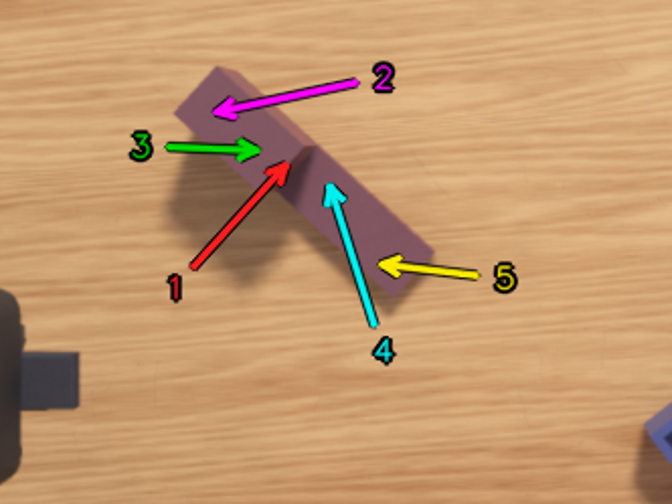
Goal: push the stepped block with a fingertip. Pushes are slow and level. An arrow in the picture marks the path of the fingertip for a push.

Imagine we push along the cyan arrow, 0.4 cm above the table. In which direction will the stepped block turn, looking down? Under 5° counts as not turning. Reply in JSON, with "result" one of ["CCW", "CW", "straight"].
{"result": "CCW"}

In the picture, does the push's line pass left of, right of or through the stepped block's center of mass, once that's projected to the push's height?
Right of it

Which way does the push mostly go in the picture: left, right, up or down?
up

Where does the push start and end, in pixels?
From [374, 324] to [330, 186]
